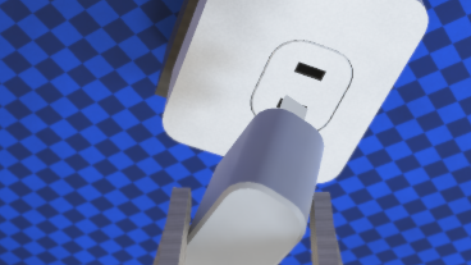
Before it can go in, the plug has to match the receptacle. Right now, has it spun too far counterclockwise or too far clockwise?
clockwise
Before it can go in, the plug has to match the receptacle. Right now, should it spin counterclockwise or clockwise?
counterclockwise
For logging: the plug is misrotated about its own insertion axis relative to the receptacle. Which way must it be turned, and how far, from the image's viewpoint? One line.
counterclockwise 10 degrees
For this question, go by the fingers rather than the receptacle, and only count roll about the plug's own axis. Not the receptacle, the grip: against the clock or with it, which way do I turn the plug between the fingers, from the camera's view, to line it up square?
against
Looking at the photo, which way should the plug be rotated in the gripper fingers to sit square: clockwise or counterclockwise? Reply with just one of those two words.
counterclockwise
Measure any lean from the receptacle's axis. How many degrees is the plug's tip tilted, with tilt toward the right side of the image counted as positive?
10°
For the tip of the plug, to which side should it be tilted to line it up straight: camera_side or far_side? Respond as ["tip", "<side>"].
["tip", "camera_side"]
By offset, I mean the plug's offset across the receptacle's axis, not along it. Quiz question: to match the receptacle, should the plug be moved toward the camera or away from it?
Away from it
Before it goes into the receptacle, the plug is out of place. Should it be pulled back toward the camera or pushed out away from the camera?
Pushed out
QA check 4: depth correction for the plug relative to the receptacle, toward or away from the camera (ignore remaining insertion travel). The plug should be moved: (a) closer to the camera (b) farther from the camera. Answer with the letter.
b
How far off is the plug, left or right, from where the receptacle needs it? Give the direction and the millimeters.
5.4 mm left
